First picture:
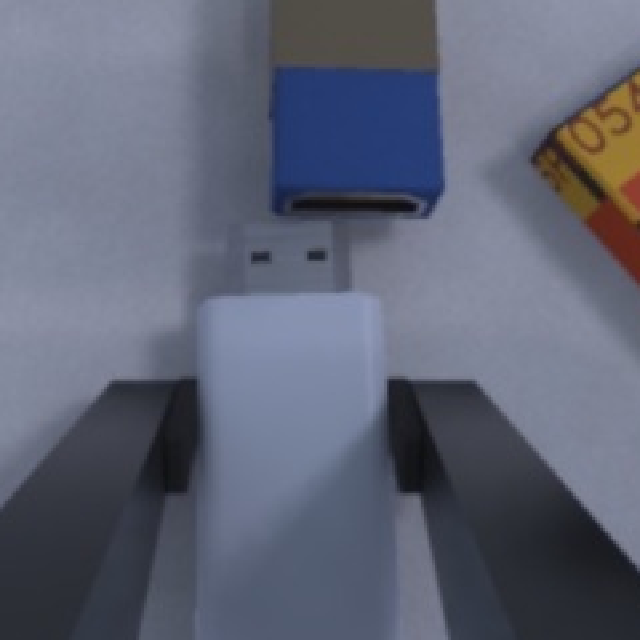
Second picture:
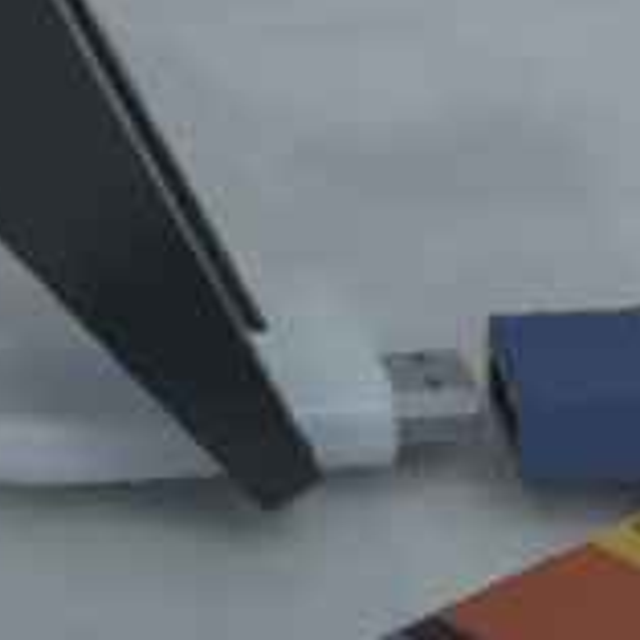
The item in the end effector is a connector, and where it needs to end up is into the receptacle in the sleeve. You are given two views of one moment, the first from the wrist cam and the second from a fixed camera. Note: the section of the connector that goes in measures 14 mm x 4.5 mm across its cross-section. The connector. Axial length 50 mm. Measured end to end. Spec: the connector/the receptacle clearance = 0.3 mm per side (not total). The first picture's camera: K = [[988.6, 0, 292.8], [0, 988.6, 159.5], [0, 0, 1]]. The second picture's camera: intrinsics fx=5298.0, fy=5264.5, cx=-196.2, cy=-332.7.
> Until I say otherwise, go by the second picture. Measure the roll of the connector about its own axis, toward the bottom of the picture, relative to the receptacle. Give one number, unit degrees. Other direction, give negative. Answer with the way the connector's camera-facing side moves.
-4

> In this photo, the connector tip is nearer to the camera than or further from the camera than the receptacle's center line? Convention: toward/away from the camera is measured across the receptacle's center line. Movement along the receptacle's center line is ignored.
Further

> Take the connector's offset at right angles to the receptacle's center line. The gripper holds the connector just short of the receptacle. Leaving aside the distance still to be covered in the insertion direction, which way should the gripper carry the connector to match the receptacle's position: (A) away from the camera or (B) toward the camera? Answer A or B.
B

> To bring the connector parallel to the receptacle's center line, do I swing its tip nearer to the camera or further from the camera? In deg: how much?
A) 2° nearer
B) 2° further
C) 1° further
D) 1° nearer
A

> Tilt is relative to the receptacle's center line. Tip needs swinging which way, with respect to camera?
Toward the camera.

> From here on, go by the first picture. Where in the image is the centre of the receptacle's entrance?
[355, 203]

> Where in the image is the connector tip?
[287, 226]

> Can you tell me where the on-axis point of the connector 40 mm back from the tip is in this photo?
[298, 607]

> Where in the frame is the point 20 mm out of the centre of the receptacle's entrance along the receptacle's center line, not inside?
[360, 380]

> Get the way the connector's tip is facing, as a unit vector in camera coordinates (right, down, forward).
[-0.03, -0.92, 0.39]

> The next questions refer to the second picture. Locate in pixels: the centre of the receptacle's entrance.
[504, 399]

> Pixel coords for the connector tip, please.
[469, 389]

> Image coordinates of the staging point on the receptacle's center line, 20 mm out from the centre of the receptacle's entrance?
[298, 408]

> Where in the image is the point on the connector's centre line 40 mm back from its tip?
[65, 412]

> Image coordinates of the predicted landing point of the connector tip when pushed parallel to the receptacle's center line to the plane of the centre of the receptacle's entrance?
[489, 388]

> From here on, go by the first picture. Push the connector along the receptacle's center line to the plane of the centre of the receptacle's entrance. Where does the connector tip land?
[287, 210]
